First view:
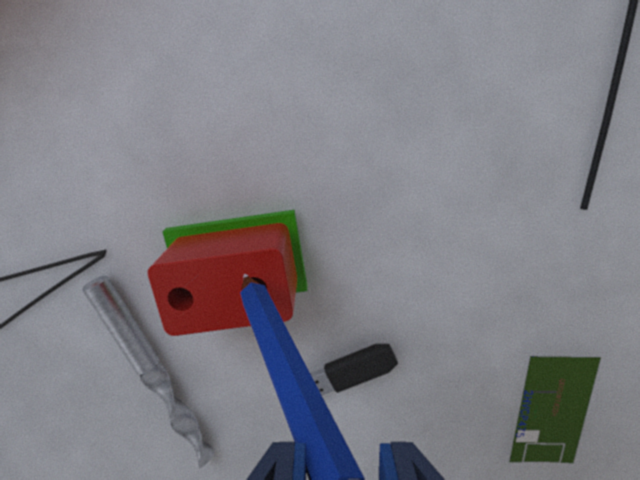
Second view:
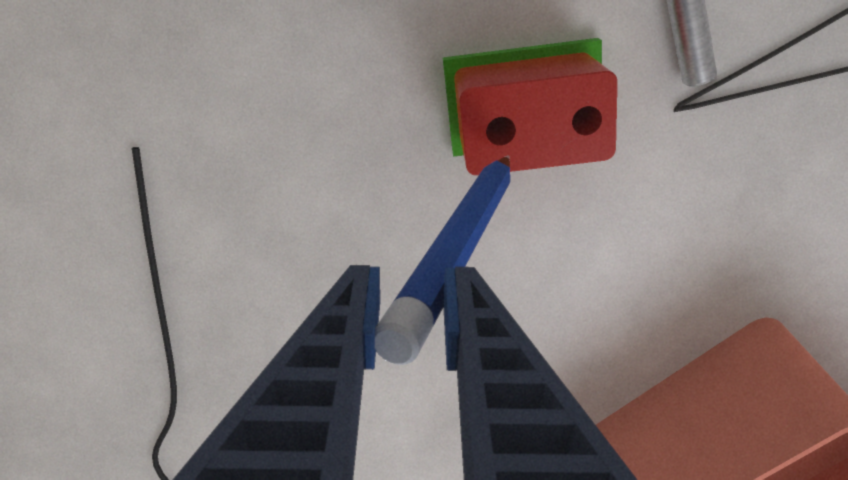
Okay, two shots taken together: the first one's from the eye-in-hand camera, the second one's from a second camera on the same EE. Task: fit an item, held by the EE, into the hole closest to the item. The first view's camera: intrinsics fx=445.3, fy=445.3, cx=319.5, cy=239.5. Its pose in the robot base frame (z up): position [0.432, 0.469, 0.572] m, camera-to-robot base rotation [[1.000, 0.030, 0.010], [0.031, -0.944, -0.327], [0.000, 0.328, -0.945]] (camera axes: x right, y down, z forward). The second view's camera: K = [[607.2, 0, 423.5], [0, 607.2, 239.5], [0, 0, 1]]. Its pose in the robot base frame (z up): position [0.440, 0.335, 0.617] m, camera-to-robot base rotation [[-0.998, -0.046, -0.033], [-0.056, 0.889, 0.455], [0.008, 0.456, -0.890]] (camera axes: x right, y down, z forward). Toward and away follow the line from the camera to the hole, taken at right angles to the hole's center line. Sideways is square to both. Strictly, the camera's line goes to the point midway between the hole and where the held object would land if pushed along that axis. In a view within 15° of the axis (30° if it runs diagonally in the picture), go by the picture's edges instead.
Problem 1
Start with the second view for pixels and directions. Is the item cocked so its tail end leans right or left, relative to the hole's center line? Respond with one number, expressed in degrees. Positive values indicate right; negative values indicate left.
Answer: -17

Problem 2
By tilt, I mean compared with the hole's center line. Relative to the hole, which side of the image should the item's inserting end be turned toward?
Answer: Left

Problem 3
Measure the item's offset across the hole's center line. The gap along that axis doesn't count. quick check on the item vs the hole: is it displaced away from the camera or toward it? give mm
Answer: away from the camera, 7.9 mm

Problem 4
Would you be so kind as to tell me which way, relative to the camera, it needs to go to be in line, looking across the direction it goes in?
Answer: Toward the camera
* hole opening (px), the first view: [254, 289]
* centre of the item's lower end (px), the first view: [245, 275]
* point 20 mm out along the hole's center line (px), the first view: [246, 314]
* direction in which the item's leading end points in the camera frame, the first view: [-0.32, -0.30, 0.90]
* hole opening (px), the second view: [500, 131]
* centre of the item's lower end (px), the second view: [508, 156]
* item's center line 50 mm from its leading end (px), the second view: [472, 215]
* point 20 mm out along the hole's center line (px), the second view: [508, 150]
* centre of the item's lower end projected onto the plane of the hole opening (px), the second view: [506, 152]
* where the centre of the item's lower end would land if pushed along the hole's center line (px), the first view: [246, 270]
